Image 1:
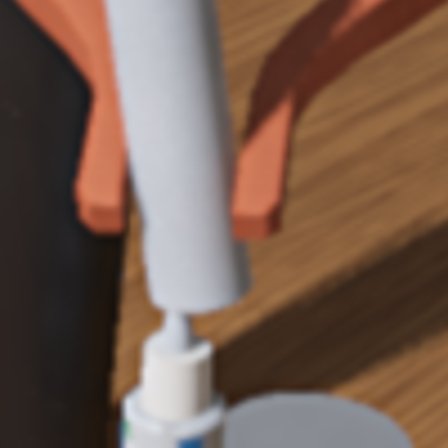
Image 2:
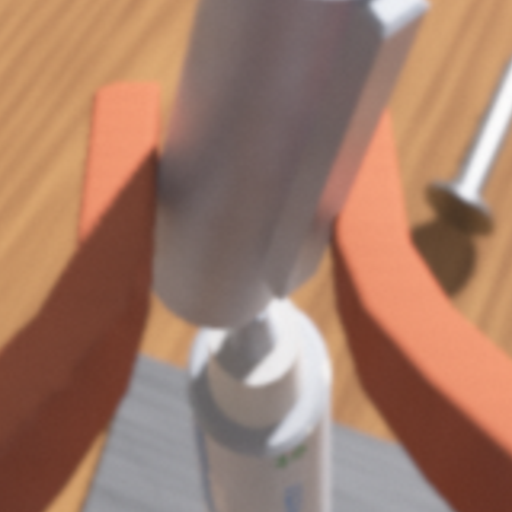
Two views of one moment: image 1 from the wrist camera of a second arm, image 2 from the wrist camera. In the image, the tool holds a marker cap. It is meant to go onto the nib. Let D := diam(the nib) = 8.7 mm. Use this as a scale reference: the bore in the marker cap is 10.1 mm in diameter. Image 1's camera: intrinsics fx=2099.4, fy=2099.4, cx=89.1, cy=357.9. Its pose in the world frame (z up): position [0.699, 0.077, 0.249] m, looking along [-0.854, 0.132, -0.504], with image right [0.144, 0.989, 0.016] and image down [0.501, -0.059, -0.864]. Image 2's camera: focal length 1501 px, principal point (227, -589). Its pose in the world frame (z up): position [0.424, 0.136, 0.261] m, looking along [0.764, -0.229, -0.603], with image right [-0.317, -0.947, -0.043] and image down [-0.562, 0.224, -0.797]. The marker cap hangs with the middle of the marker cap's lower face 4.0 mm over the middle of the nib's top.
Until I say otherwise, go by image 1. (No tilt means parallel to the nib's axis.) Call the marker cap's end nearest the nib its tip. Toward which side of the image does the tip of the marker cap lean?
Right
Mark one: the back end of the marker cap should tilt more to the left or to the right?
right
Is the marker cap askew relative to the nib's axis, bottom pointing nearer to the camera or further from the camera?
nearer
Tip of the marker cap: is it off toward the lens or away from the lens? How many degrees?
Toward the lens, 3°
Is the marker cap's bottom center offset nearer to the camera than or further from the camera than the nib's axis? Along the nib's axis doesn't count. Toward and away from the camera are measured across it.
nearer
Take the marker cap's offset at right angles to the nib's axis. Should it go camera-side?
No.
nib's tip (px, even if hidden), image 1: (179, 307)
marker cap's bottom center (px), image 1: (202, 291)
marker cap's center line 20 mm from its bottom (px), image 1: (180, 136)
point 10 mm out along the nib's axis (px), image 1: (182, 234)
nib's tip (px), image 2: (252, 305)
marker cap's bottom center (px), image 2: (214, 250)
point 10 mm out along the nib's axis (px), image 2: (248, 251)
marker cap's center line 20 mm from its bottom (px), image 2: (248, 140)
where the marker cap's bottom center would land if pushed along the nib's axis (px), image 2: (216, 272)
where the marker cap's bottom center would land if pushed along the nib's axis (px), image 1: (201, 320)
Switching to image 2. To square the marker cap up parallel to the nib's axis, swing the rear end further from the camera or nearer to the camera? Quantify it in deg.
3 degrees further
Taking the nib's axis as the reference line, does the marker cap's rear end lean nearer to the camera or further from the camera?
nearer
